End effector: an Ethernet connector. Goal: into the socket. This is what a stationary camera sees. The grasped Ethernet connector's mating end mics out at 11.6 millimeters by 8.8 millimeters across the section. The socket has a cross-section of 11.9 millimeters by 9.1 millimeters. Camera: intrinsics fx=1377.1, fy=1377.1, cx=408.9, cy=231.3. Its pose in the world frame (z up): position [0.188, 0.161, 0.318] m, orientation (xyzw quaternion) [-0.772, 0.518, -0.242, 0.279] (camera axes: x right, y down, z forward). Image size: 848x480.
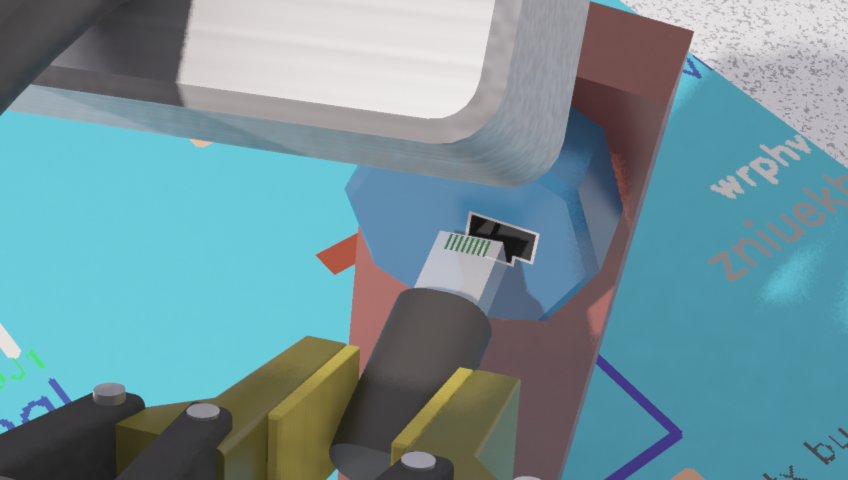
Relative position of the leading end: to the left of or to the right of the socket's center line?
left
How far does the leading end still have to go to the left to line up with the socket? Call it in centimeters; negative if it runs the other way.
-0.36
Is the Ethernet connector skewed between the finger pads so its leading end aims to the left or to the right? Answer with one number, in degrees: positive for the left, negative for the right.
-2
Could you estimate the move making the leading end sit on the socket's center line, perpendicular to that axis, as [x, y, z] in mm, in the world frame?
[0.0, -3.7, 0.0]
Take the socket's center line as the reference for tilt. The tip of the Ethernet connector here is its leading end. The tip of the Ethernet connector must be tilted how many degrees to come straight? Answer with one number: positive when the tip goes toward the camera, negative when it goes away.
-8°
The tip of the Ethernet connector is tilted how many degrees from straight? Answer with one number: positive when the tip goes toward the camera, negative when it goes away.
+8°
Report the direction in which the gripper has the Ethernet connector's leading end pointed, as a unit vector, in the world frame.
[0.99, 0.00, 0.13]
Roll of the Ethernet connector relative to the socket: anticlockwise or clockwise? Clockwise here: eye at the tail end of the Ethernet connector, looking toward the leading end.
anticlockwise
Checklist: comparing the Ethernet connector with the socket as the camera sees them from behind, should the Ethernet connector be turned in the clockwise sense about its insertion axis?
Yes
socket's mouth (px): [501, 237]
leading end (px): [474, 247]
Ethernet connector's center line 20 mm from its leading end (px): [434, 338]
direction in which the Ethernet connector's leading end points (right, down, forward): [0.35, -0.75, 0.56]
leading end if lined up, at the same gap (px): [493, 253]
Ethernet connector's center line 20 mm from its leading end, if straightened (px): [435, 328]
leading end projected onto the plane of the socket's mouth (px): [481, 231]
